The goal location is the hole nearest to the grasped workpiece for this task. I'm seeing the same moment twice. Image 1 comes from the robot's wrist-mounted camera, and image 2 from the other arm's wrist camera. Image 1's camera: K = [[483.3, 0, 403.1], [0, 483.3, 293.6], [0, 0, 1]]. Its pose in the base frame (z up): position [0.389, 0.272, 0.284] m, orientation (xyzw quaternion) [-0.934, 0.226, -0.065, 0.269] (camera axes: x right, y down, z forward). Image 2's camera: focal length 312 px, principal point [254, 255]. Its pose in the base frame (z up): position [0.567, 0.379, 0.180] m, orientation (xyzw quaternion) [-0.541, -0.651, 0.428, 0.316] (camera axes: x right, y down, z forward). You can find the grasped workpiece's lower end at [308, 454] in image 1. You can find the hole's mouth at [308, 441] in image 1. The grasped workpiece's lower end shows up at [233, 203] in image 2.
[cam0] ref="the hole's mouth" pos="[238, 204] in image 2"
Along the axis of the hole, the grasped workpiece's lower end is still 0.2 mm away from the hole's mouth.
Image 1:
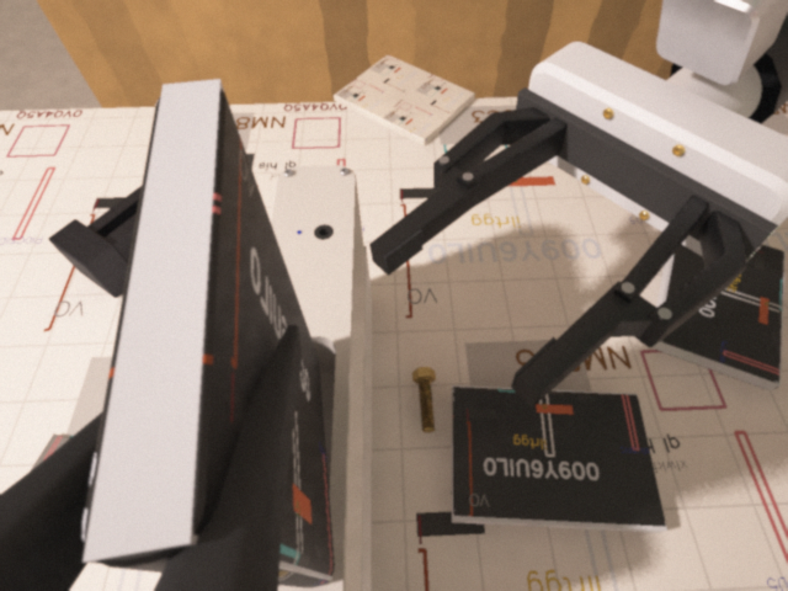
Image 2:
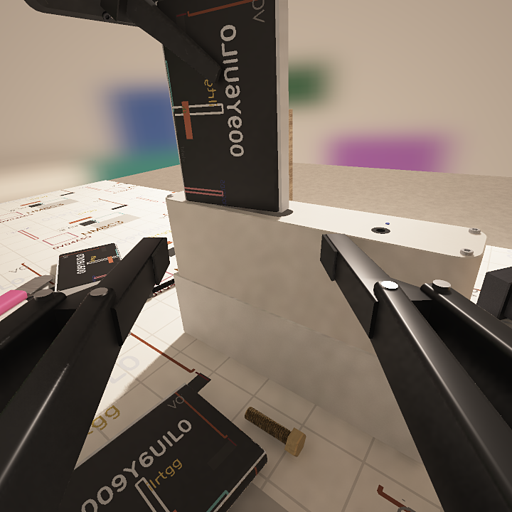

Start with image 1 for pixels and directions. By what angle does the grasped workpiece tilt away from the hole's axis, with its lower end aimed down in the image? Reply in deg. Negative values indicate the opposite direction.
0.0

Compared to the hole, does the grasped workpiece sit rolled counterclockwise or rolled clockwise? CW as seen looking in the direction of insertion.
Counterclockwise

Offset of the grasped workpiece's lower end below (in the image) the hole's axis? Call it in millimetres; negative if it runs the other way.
4

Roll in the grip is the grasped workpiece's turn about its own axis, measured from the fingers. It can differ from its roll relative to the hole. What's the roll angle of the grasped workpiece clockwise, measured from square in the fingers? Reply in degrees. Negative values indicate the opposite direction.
-9.2
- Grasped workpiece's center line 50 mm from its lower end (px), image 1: [273, 402]
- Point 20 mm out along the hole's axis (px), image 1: [297, 423]
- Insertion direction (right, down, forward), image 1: [0.00, 0.53, 0.85]
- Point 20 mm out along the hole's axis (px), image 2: [235, 173]
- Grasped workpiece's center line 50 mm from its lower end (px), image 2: [225, 119]
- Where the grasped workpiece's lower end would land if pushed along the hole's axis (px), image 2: [233, 204]
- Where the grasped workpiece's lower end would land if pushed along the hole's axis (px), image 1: [308, 455]
